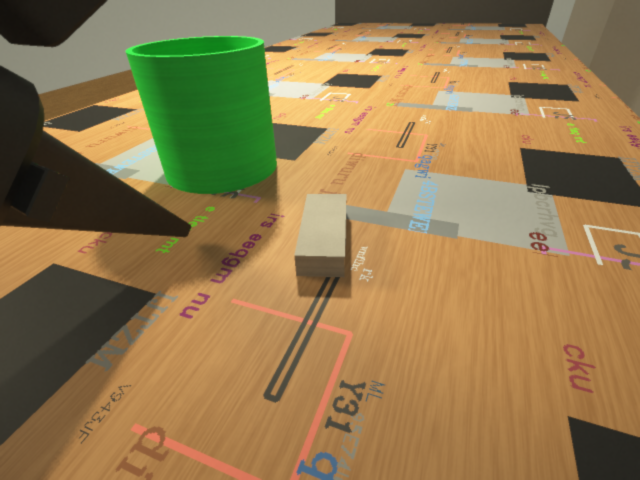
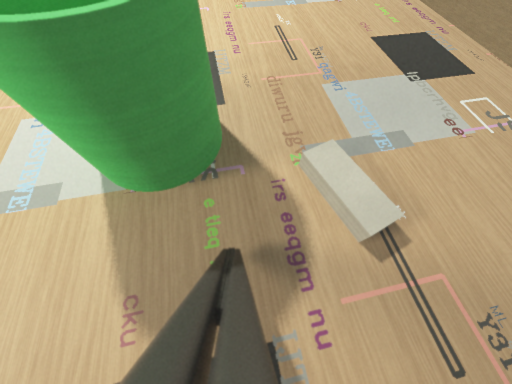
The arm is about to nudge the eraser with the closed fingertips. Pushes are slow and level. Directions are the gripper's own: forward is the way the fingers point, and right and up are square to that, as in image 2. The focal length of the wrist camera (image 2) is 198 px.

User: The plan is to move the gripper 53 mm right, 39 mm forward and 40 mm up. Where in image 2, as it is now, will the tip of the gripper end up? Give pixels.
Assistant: (321, 163)

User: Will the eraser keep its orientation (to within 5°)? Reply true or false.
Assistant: false

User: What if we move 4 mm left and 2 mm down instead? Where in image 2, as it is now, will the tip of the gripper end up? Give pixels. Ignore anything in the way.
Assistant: (223, 256)

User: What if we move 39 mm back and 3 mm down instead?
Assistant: (218, 334)

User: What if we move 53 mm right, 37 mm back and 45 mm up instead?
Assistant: (418, 187)

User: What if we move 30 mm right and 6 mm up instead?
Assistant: (293, 244)
